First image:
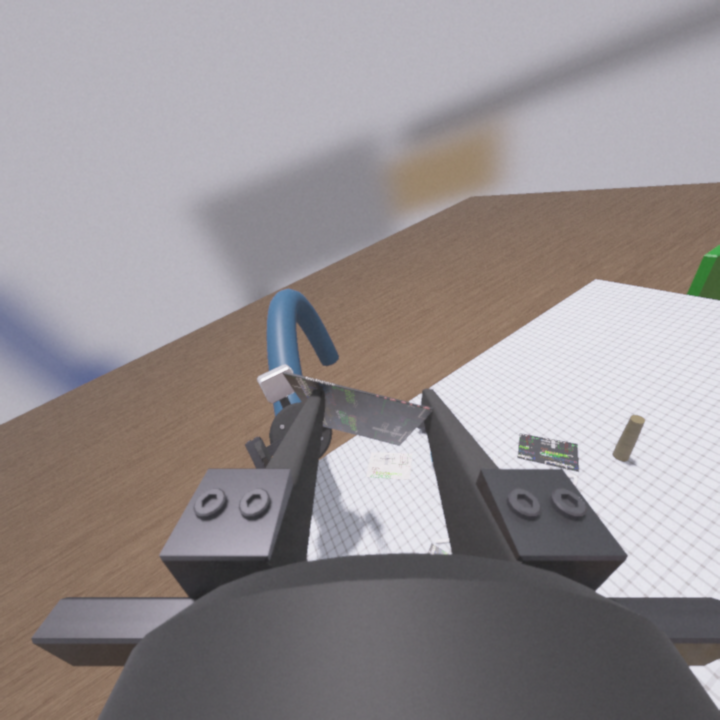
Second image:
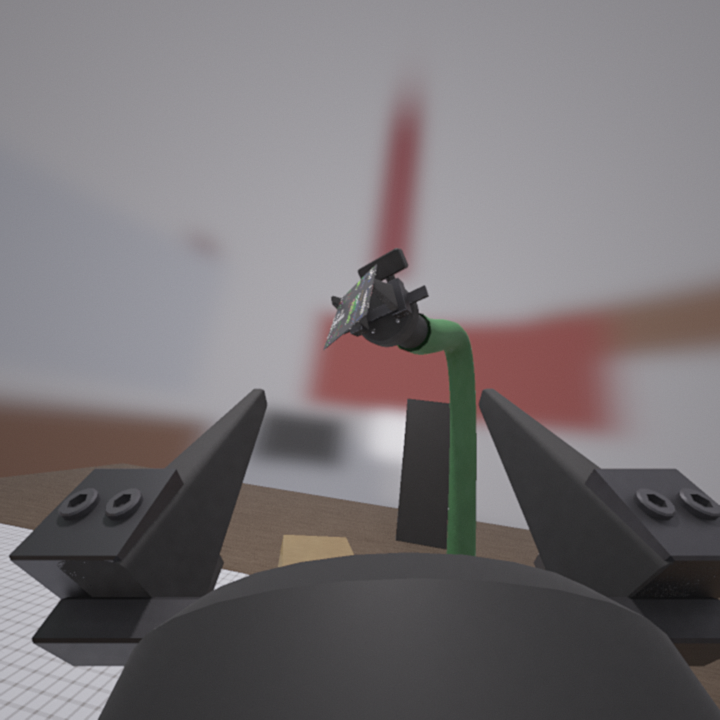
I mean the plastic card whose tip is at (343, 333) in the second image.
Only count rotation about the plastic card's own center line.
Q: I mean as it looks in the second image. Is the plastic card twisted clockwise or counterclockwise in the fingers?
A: counterclockwise
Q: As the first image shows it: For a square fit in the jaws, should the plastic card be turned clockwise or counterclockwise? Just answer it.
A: counterclockwise
